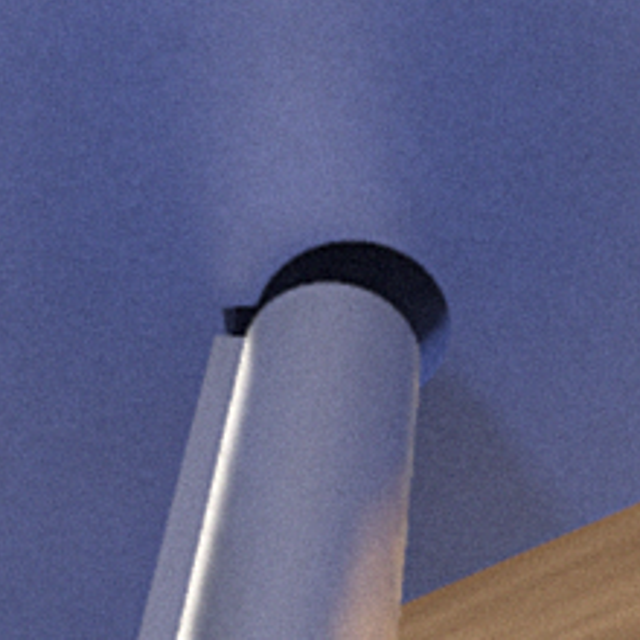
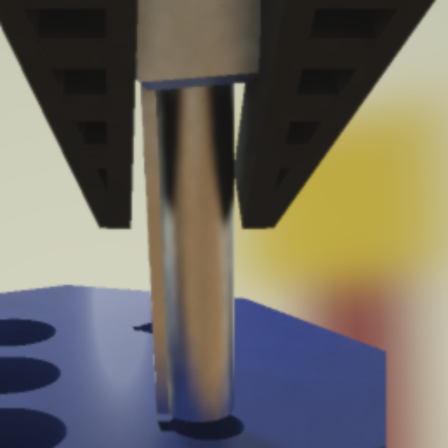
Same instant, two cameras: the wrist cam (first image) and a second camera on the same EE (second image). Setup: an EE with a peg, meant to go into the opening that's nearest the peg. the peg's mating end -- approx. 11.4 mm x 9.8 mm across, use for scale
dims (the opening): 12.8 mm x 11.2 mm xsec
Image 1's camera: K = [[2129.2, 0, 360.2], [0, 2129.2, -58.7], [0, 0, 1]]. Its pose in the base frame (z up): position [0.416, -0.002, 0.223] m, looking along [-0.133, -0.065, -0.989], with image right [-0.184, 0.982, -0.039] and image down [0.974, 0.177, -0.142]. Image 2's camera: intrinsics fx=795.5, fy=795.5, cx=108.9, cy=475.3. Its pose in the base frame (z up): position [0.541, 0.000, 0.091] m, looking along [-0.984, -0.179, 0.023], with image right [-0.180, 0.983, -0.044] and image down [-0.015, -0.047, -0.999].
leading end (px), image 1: (331, 360)
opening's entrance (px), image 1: (352, 327)
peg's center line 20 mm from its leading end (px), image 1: (295, 593)
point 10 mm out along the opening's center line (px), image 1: (351, 426)
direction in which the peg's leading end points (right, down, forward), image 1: [0.07, -0.36, 0.93]
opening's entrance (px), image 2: (206, 424)
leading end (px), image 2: (200, 408)
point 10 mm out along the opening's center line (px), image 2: (210, 360)
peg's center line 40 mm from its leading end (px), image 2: (194, 111)
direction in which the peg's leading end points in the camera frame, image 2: [0.07, 0.88, 0.47]
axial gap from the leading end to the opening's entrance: 0.3 cm
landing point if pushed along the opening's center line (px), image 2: (199, 425)
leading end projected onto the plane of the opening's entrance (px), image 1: (332, 334)
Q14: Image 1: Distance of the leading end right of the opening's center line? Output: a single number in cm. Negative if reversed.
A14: -0.1
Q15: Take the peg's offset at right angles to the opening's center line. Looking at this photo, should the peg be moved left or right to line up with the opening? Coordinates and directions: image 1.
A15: It should be moved right.
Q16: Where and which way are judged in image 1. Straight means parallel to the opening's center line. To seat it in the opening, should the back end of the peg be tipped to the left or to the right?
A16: right
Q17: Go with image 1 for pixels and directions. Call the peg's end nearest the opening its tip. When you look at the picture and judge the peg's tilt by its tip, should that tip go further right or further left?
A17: The tip should go further left.
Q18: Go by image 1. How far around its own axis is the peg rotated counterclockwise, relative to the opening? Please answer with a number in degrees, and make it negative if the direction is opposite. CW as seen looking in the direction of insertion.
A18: -5
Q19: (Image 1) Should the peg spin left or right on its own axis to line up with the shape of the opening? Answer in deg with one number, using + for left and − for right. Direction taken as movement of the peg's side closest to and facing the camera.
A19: +5
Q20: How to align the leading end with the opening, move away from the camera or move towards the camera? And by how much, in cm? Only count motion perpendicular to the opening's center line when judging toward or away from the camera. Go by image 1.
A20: 0.0 cm
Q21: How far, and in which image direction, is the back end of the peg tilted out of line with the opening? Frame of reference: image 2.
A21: 4° to the left
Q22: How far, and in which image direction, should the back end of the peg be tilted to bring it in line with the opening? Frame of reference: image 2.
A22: 4° to the right
